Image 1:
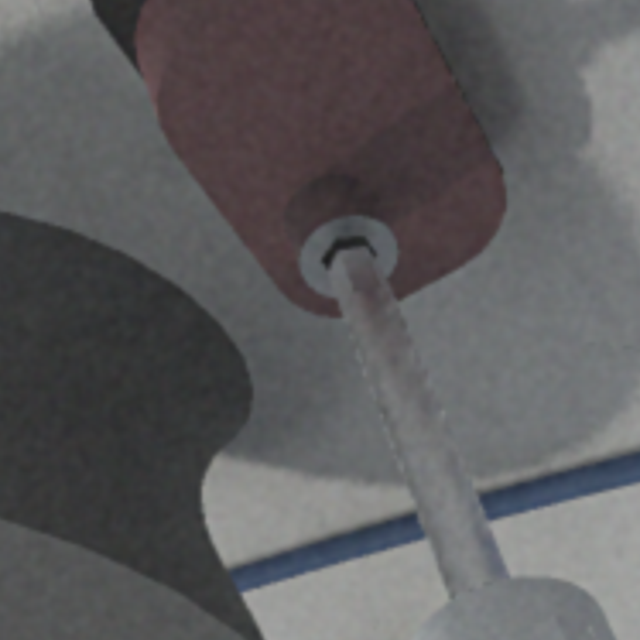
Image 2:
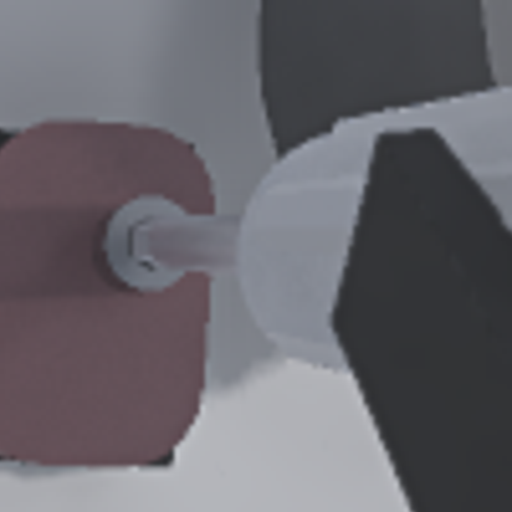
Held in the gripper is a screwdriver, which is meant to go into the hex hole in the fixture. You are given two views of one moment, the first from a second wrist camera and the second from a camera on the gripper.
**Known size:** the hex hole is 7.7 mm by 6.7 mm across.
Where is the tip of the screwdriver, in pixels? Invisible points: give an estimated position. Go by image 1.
[353, 267]
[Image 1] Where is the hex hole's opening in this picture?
[349, 258]
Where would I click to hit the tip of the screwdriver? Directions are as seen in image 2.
[154, 240]
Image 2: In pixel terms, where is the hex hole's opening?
[151, 243]
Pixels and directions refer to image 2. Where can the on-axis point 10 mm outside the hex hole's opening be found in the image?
[171, 235]
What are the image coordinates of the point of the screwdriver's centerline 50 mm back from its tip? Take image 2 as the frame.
[272, 246]
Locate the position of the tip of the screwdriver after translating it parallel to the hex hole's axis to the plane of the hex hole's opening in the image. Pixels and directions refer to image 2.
[151, 241]
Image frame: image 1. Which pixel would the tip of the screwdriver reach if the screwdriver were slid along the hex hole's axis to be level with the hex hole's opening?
[350, 259]
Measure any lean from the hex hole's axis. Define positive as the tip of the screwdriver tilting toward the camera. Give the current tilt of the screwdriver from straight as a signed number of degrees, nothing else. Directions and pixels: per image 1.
-6.8
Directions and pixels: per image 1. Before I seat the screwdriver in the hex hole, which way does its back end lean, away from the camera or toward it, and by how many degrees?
Toward the camera, by 6.8 degrees.
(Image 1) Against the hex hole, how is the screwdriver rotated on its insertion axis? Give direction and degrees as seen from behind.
Anticlockwise 7.1°
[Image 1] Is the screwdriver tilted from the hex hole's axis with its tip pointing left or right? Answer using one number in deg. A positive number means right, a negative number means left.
0.5
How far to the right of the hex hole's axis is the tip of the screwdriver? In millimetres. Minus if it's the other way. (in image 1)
0.0
